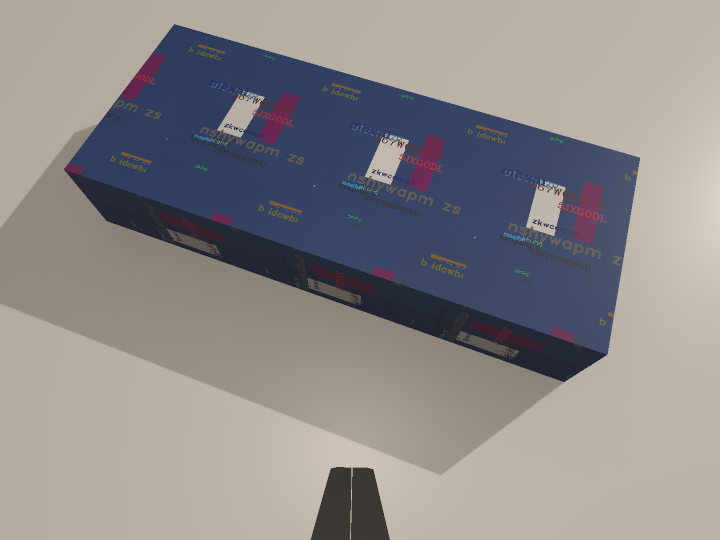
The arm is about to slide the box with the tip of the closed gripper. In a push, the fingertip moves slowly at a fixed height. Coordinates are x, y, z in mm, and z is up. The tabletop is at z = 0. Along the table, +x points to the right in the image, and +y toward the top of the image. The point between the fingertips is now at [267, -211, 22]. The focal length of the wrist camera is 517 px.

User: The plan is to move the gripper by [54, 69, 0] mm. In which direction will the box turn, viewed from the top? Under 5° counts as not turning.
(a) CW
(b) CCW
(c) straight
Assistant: b

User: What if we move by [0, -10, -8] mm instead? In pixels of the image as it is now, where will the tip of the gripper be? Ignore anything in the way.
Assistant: [351, 514]

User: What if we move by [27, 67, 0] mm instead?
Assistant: [435, 255]

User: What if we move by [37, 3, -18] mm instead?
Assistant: [472, 465]
